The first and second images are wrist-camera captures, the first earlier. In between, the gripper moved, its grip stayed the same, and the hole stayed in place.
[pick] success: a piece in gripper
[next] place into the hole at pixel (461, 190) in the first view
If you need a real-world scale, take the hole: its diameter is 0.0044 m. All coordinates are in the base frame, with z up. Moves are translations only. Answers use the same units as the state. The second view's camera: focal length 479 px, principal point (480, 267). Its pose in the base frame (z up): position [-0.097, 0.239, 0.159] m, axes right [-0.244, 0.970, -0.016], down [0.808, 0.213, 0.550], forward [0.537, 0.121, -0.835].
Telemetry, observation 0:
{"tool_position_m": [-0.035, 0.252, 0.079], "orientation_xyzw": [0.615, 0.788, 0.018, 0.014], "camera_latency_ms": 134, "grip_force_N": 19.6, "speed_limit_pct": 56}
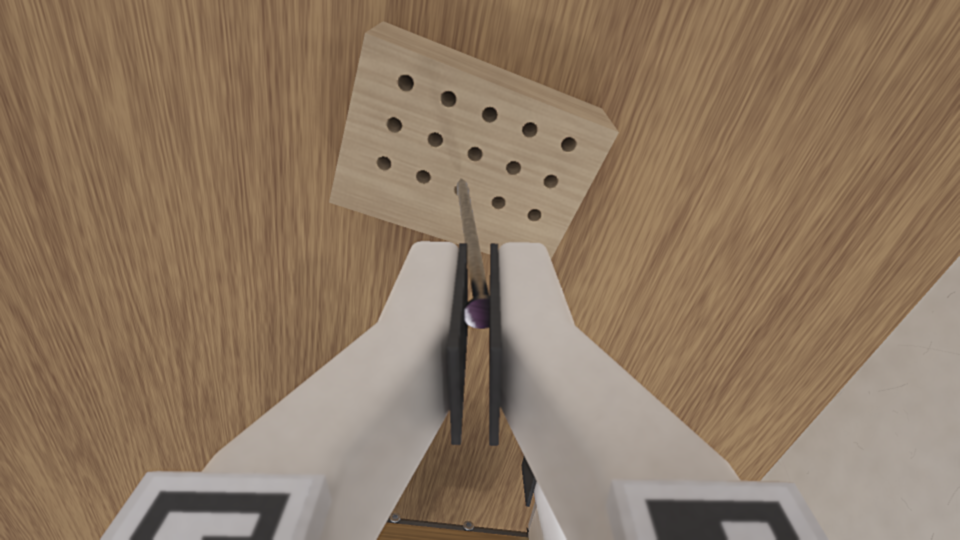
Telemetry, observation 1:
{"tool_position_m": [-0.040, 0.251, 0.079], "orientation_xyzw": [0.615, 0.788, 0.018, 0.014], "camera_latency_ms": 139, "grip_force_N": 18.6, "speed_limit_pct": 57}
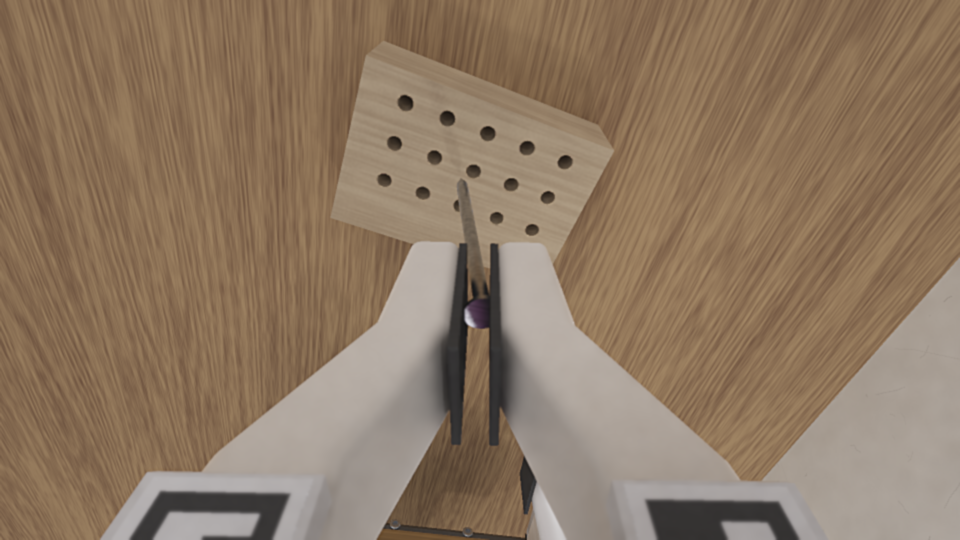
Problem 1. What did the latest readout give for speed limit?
57%
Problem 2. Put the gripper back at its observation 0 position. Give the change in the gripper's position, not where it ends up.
[0.005, 0.001, 0.000]
